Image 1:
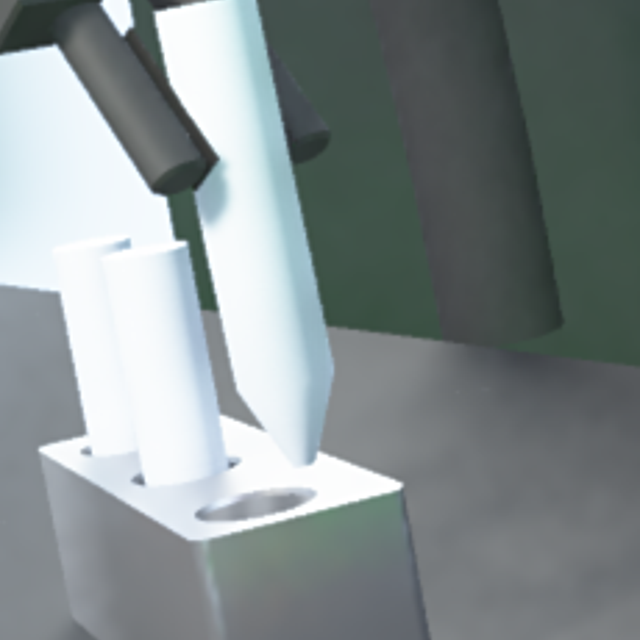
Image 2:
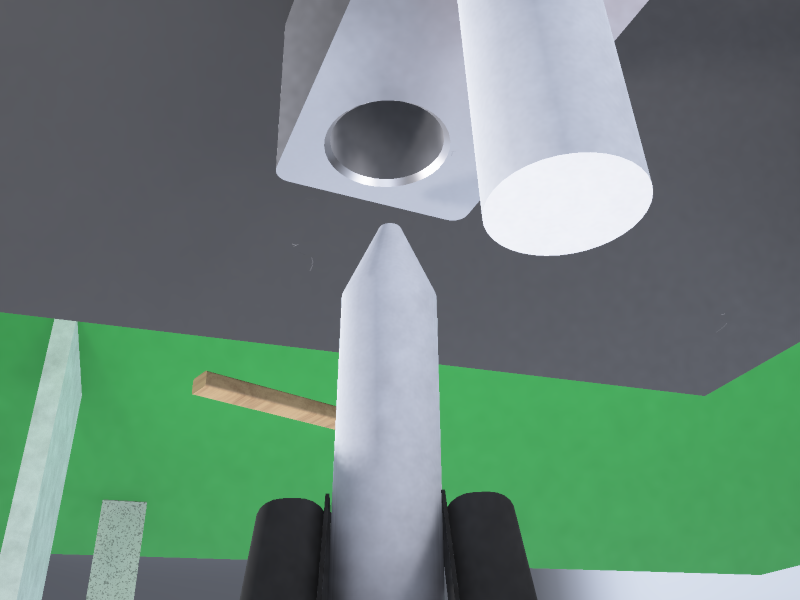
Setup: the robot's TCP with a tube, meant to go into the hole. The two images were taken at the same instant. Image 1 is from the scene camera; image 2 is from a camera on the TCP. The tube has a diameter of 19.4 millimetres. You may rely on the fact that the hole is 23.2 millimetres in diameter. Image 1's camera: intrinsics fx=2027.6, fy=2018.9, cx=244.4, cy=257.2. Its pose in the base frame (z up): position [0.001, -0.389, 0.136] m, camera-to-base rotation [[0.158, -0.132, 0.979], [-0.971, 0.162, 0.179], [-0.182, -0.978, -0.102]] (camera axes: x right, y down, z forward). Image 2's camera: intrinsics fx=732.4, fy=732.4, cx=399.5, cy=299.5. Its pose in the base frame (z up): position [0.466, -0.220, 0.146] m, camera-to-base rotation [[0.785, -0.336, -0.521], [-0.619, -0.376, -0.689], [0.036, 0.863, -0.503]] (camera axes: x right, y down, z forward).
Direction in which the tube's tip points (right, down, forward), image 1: [0.21, 0.97, 0.13]
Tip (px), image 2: [390, 229]
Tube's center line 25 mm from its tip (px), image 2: [388, 332]
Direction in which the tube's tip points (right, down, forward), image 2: [0.00, -0.86, 0.50]
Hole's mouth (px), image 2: [387, 146]

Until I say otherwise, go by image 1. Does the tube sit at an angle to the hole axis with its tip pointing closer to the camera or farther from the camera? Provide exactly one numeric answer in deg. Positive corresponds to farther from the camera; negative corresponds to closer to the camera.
1
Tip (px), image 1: [304, 464]
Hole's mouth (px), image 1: [256, 504]

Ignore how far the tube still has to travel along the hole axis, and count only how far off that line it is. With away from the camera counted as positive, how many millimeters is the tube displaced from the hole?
-12.2 mm
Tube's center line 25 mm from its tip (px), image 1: [277, 342]

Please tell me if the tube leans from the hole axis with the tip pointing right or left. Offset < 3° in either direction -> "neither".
neither

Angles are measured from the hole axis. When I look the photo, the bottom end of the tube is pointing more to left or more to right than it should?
right
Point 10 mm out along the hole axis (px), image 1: [247, 456]
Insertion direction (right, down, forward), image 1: [0.18, 0.98, 0.10]
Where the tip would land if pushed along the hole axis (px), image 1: [312, 507]
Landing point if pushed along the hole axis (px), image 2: [388, 197]
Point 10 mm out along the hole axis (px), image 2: [388, 185]

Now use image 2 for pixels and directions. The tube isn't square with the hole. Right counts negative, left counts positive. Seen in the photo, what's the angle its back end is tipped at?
2°

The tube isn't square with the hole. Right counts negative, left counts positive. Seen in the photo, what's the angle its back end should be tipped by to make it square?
-2°
